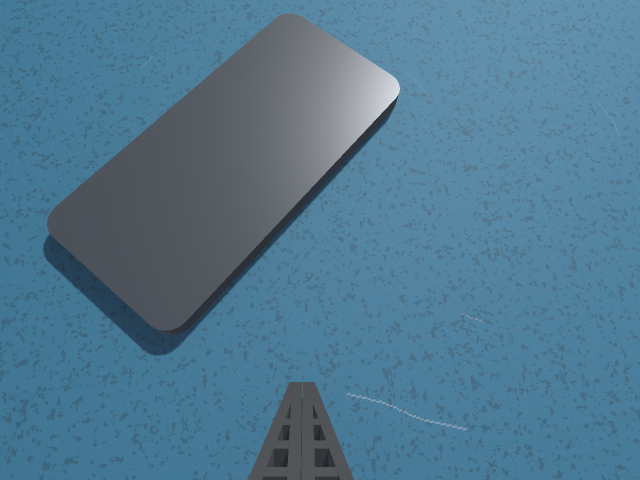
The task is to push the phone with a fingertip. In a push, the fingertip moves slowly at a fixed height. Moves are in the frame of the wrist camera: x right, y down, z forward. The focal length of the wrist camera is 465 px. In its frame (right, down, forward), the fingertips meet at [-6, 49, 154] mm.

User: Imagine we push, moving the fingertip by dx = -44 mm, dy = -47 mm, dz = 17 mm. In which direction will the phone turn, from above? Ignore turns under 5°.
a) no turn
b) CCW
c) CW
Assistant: c

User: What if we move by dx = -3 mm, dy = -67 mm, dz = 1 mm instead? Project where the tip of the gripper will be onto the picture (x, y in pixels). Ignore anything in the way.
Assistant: [294, 185]

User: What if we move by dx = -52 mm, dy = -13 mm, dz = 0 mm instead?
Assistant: [145, 348]

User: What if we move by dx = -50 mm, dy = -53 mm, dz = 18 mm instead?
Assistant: [168, 230]
